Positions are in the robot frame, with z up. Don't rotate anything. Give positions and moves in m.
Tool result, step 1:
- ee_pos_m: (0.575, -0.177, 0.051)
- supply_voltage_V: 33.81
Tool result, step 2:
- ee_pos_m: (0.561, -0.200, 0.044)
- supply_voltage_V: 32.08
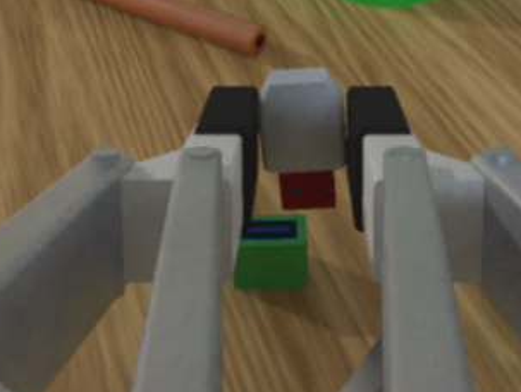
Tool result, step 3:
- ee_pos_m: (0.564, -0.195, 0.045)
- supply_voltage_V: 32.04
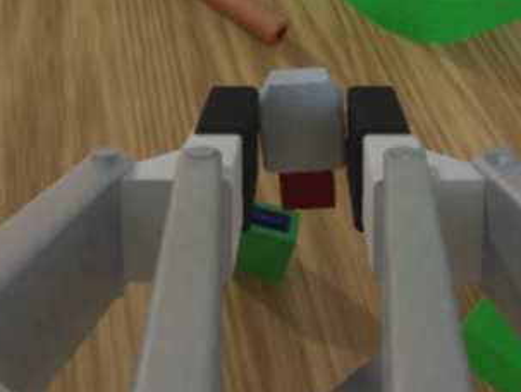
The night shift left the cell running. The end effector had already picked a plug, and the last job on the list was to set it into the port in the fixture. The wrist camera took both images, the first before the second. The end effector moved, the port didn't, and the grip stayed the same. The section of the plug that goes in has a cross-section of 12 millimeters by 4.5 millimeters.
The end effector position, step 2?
(0.561, -0.200, 0.044)

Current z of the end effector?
0.045 m
